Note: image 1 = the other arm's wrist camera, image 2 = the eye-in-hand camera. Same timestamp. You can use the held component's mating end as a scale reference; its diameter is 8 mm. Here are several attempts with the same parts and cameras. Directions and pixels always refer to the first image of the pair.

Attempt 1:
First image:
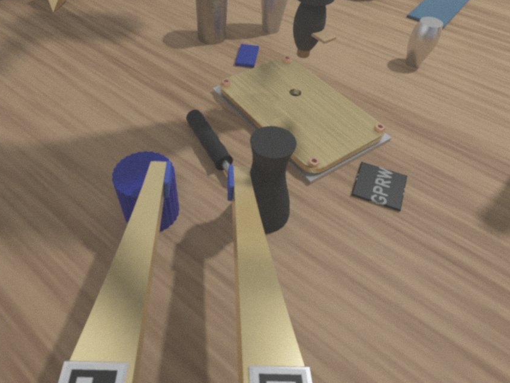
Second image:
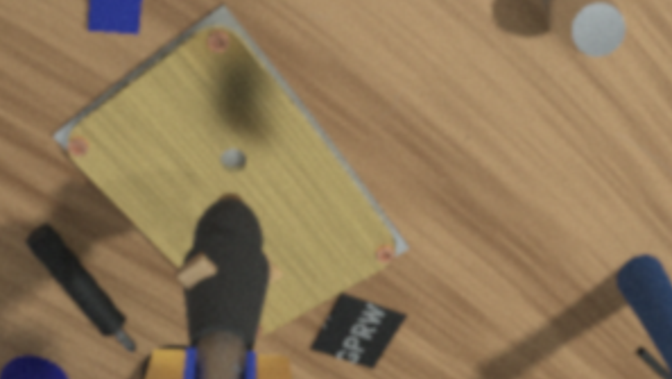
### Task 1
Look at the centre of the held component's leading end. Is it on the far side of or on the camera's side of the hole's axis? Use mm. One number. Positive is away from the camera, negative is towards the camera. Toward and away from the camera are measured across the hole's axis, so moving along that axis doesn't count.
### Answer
0.0
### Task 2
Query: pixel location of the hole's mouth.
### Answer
(295, 92)
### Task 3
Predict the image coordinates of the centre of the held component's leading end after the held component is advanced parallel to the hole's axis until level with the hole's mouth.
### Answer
(295, 92)
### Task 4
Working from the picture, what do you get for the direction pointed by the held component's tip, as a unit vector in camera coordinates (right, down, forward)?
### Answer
[-0.02, 0.61, 0.79]

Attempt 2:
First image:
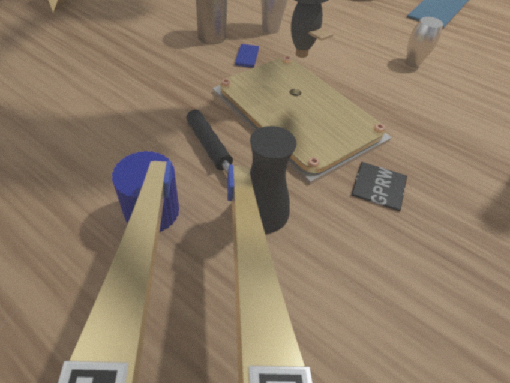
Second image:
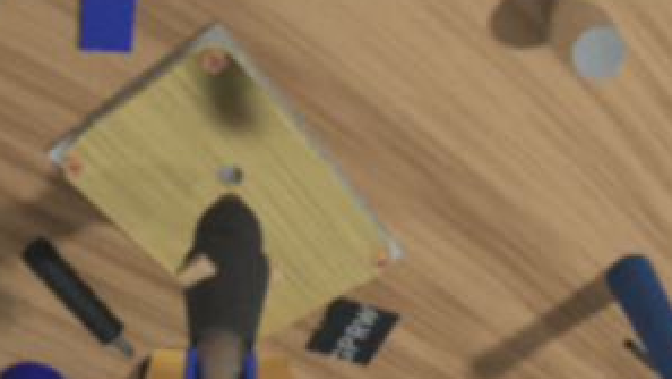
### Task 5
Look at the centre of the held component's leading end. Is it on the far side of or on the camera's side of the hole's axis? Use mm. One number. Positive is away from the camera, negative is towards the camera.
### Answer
5.6
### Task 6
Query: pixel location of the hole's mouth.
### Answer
(295, 92)
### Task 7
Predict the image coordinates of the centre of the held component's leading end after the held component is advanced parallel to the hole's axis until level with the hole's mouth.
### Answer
(295, 87)
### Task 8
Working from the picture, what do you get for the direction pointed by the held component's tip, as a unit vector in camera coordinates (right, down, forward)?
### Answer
[0.02, 0.67, 0.75]

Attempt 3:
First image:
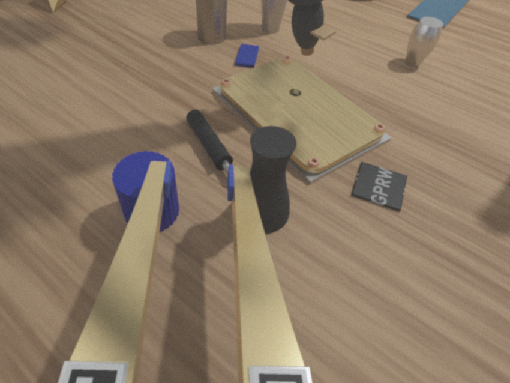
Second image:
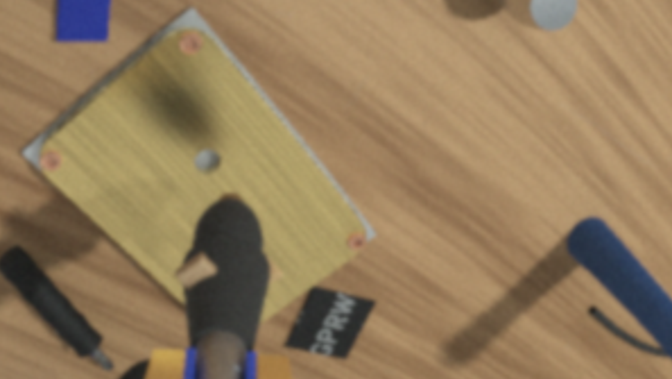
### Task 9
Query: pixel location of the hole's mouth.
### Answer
(295, 92)
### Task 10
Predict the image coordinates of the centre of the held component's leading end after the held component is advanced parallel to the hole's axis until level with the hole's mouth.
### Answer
(298, 93)
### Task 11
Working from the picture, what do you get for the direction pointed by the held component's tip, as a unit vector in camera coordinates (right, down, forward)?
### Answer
[0.18, 0.58, 0.80]

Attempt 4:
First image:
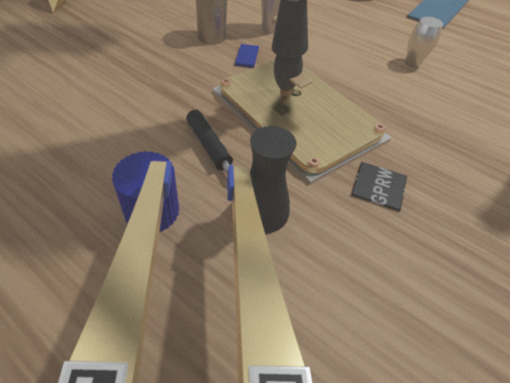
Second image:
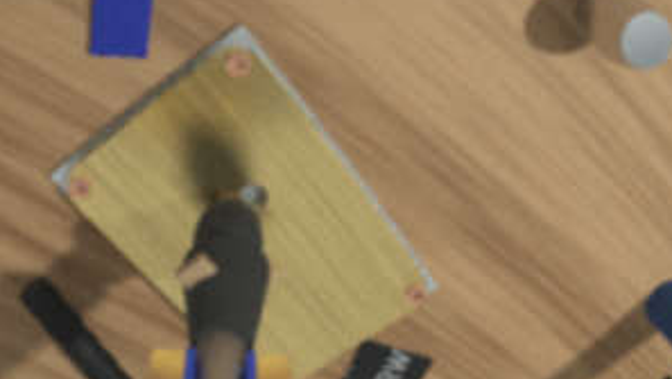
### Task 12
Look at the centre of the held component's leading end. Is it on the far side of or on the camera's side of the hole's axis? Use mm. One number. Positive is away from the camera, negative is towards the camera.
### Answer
-2.5
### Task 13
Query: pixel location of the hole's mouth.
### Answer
(295, 92)
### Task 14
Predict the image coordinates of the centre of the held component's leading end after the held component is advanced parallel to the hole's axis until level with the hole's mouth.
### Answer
(285, 93)
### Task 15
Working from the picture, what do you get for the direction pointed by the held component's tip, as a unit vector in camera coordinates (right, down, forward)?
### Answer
[0.08, 0.55, 0.83]

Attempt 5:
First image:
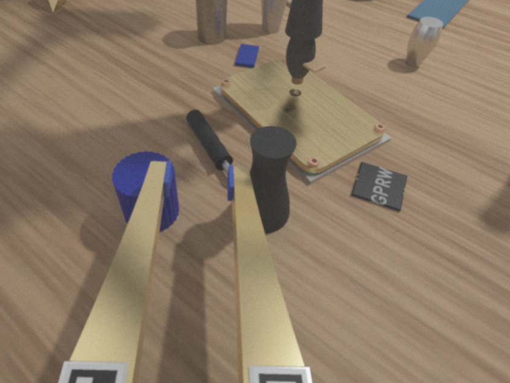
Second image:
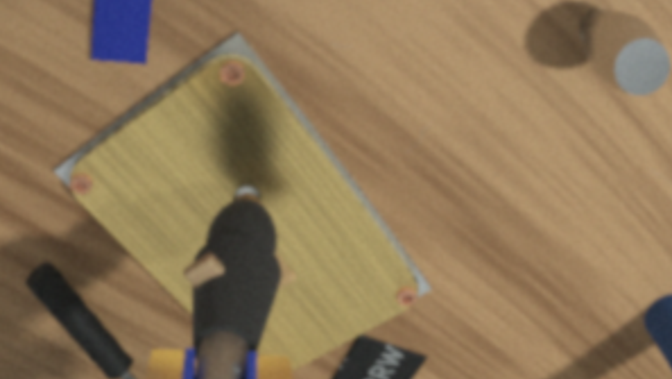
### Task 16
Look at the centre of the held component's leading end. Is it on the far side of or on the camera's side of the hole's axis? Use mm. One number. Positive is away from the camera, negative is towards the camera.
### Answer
2.3
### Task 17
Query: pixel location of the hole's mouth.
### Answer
(295, 92)
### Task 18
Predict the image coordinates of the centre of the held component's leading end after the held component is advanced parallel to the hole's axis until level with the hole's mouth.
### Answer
(295, 90)
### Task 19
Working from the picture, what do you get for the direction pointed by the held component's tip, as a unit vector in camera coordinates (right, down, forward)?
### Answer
[0.05, 0.61, 0.79]
